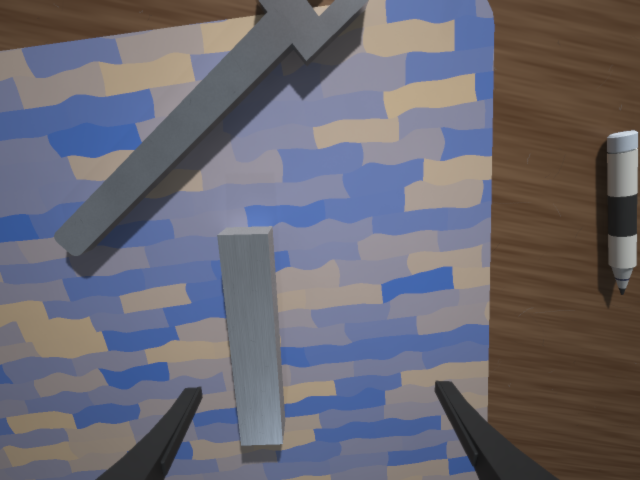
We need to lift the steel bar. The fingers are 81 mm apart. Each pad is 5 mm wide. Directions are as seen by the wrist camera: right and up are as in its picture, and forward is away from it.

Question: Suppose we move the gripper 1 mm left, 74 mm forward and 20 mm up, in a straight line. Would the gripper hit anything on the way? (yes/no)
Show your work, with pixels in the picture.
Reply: Path of the gripper's tip: (319, 388) to (317, 293)
Height above the table: 77 mm to 0 mm
After 59 mm, a finger hits the steel bar at (239, 313).
Answer: yes
